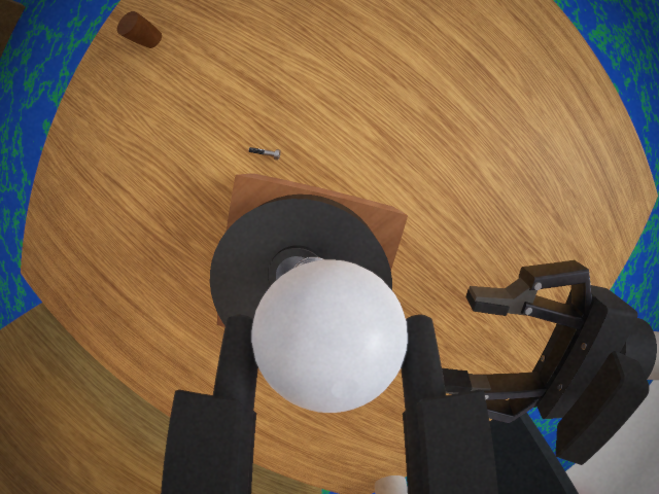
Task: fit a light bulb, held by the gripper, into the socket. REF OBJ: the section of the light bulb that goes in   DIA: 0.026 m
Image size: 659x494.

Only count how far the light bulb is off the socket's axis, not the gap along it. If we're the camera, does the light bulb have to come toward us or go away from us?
away from us

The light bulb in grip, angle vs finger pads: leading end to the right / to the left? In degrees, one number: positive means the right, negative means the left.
-9

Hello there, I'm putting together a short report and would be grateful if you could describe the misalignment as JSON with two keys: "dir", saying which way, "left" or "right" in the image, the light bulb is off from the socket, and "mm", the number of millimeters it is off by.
{"dir": "right", "mm": 9.0}

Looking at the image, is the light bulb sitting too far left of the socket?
No

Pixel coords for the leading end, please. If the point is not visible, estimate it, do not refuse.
(312,277)

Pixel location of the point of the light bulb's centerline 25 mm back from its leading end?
(318,296)

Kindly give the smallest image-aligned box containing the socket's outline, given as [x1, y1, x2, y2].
[275, 256, 318, 296]

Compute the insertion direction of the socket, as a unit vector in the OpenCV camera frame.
[0.00, -0.28, 0.96]

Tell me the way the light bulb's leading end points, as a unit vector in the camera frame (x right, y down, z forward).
[-0.16, -0.28, 0.95]

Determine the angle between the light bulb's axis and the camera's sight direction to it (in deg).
23 deg

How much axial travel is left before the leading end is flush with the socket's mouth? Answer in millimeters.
13.2 mm

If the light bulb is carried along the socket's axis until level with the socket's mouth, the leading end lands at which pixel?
(313,269)

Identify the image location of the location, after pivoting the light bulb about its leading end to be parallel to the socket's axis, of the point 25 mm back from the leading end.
(309,296)
